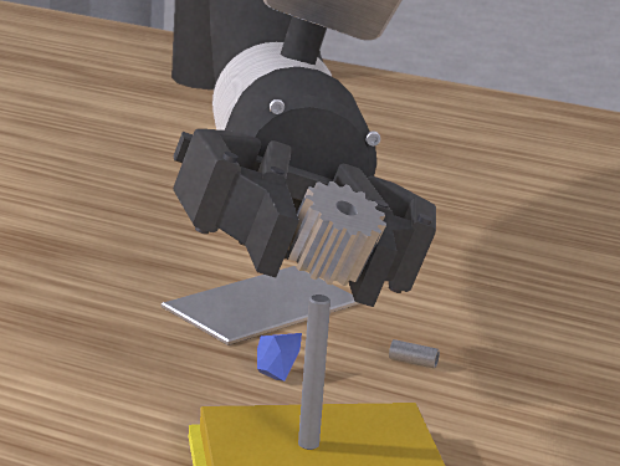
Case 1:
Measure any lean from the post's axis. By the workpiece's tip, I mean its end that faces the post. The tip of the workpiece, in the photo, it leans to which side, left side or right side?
left
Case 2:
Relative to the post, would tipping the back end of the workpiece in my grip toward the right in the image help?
No
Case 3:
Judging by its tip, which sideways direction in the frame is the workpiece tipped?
Left
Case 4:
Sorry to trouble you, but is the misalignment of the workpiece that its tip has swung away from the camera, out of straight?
Yes
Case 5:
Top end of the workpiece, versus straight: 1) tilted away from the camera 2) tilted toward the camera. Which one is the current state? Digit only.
2
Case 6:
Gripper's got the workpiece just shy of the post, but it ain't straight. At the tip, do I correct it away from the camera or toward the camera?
Toward
